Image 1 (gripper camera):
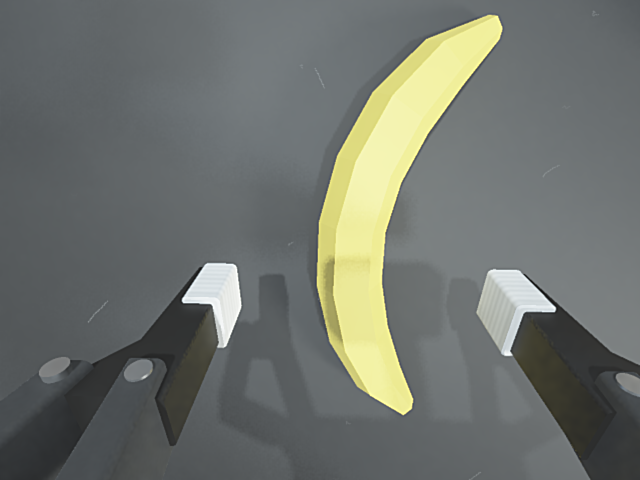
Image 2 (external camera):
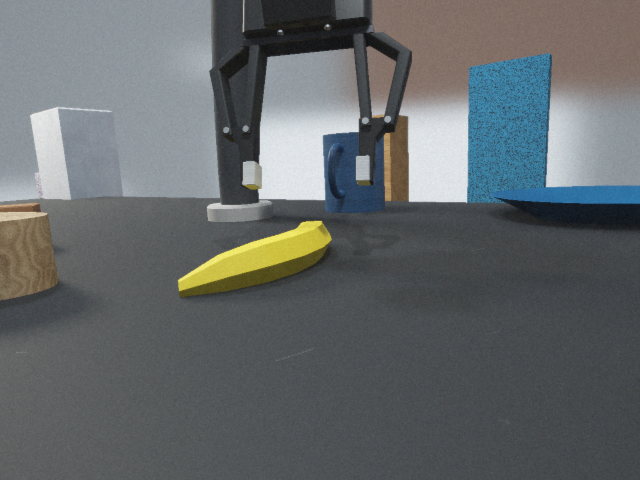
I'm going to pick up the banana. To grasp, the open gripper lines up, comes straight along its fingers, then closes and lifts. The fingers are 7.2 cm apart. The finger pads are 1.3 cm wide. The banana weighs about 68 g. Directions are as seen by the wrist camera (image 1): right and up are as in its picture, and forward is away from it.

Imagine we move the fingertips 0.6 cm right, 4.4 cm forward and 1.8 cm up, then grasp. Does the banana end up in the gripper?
Yes
